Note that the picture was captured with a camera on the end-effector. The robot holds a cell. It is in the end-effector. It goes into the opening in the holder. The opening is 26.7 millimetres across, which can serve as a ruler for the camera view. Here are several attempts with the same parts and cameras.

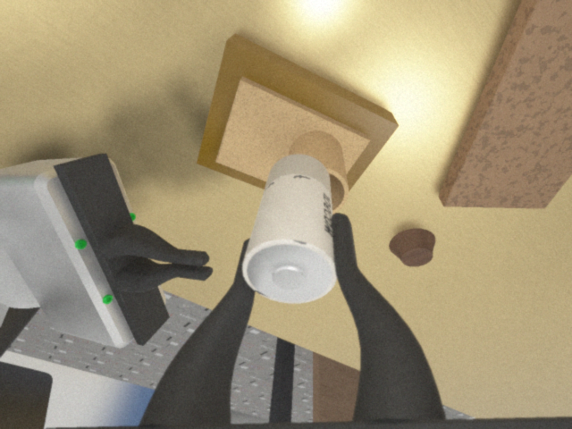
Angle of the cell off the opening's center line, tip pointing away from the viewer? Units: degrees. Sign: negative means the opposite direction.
5

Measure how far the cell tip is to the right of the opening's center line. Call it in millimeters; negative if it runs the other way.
-7.8

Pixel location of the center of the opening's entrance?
(315, 194)

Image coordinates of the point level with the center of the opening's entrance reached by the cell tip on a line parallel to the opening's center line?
(299, 170)

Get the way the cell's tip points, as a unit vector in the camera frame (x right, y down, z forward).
[0.08, -0.59, 0.81]

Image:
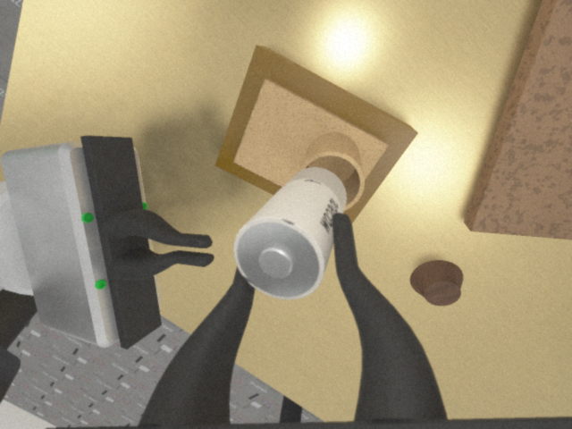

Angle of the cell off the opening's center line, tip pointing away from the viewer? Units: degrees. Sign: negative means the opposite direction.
4

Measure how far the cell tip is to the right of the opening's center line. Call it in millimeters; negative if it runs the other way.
-5.2

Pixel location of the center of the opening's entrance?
(329, 184)

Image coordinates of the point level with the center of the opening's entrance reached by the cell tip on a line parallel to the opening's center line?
(317, 186)

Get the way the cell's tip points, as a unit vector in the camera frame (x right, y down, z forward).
[0.30, -0.38, 0.87]

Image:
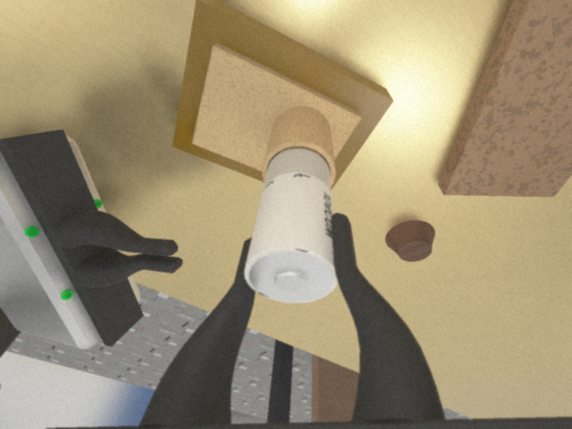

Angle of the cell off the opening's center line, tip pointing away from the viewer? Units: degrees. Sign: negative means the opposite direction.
0

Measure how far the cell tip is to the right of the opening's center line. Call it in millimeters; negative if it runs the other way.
0.0

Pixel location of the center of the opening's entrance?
(298, 174)

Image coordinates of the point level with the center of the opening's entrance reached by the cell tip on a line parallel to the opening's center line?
(298, 174)

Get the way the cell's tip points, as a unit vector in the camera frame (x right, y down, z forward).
[0.07, -0.66, 0.75]

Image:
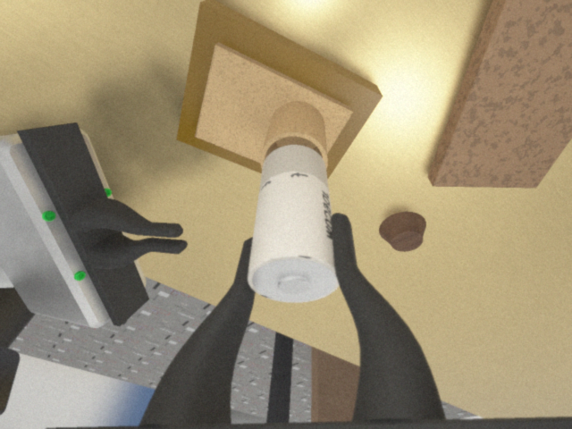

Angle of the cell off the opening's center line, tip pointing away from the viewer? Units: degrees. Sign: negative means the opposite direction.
-4

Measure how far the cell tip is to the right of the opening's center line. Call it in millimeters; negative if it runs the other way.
0.5

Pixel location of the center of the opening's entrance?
(293, 163)

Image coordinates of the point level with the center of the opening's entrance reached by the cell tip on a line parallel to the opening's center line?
(295, 155)

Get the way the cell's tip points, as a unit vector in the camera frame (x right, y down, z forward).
[0.02, -0.72, 0.70]

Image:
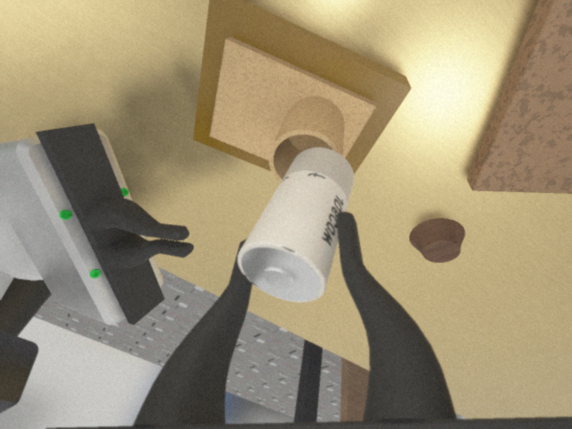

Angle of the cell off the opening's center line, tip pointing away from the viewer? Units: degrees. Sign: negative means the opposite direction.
-2

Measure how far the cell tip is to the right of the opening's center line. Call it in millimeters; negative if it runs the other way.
7.8

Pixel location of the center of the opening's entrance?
(304, 164)

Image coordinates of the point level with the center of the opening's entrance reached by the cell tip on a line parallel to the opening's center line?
(322, 170)

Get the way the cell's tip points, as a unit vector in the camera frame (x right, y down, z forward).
[0.32, -0.64, 0.70]

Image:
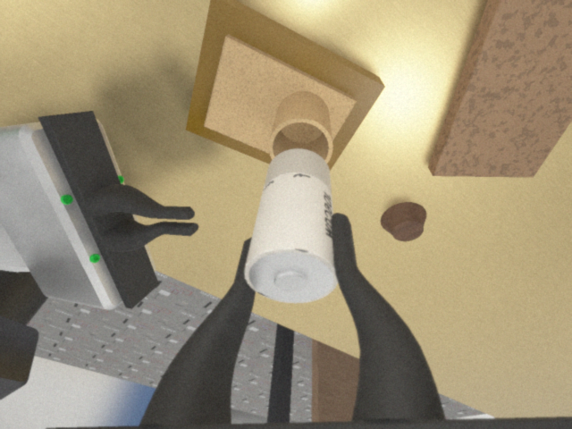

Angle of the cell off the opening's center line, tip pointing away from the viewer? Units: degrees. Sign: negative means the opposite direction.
0

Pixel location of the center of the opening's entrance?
(300, 149)

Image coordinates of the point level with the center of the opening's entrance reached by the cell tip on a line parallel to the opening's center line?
(300, 148)

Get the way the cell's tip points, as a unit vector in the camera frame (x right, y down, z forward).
[0.07, -0.66, 0.75]
